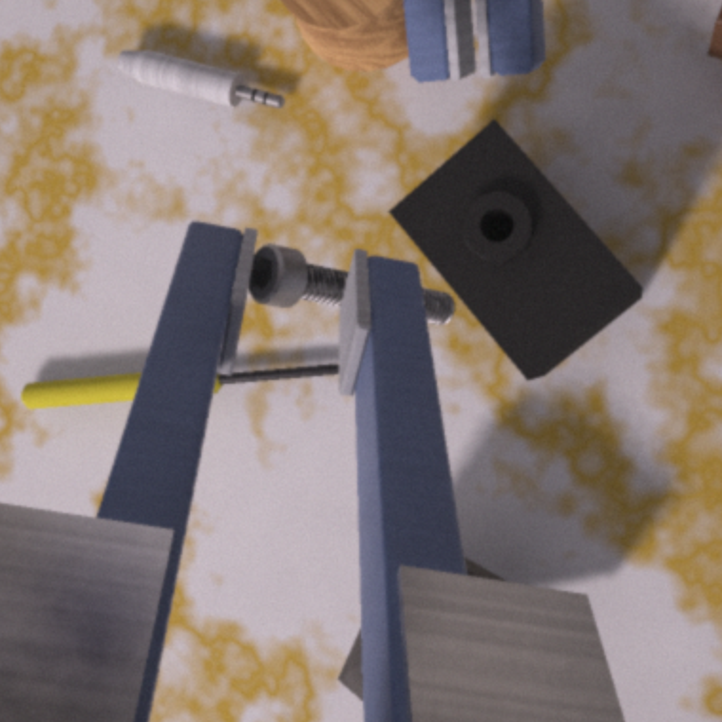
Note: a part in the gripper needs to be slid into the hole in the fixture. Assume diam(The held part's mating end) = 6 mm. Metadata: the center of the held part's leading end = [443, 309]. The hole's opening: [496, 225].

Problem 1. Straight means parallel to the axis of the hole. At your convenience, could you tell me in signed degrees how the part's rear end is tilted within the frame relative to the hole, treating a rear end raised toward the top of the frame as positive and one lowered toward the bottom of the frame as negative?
+6°
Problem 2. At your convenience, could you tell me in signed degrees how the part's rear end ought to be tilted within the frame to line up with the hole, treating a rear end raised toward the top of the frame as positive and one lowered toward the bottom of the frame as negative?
-6°
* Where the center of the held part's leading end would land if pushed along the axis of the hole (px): [475, 315]
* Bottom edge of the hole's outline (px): [496, 242]
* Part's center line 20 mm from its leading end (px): [358, 292]
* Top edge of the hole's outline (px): [496, 208]
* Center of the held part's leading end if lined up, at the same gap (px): [468, 200]
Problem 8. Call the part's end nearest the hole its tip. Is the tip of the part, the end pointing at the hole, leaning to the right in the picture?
Yes
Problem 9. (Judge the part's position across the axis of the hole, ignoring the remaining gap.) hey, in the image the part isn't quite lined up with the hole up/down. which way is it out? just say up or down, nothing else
down
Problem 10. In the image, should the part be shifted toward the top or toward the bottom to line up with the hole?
Toward the top
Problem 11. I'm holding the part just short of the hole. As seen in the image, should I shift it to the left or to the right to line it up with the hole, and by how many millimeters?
To the right, 4.5 mm
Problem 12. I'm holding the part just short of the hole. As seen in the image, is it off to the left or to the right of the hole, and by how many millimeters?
To the left, 4.5 mm
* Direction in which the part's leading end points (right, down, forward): [0.76, 0.13, 0.63]
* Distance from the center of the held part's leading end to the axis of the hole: 19.6 mm
